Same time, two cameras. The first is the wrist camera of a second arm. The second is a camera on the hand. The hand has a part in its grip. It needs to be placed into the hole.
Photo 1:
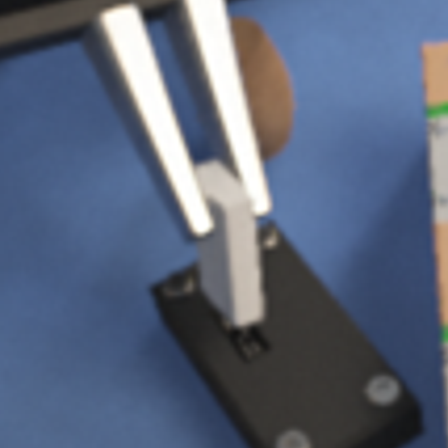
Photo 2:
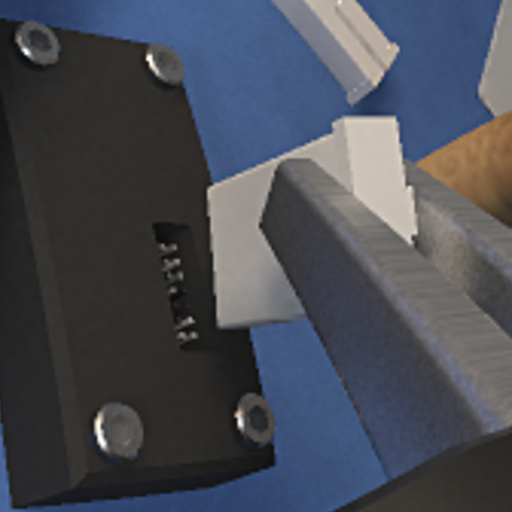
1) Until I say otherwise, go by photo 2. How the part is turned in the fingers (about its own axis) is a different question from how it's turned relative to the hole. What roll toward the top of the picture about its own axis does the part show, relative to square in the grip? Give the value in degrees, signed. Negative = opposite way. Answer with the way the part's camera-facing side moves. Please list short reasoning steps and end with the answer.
Across its tip, its midline runs from (227, 186) to (239, 328)
Square in the fingers, that would run from (227, 186) to (239, 328)
So it's rolled about 0°
=> 0

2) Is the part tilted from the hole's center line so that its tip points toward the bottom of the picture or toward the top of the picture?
up

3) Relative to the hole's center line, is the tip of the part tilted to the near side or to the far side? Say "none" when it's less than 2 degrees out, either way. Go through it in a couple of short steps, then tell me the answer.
If it were straight, the part would be seen about 50° from end-on
It's seen about 32° from end-on
Its rear end leans 50 - 32 = 18° to the near side, so its tip points to the far side
=> far side
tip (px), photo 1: (231, 304)
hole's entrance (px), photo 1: (239, 329)
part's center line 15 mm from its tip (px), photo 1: (225, 243)
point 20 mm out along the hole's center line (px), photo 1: (223, 273)
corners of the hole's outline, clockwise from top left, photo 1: (207, 310), (233, 295), (272, 348), (245, 363)
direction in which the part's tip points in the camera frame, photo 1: [0.03, 0.89, 0.46]
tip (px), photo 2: (234, 256)
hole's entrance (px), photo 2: (186, 286)
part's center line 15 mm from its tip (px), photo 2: (303, 237)
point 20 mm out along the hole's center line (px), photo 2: (293, 219)
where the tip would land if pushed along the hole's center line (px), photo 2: (186, 286)
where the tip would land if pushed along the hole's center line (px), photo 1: (239, 329)
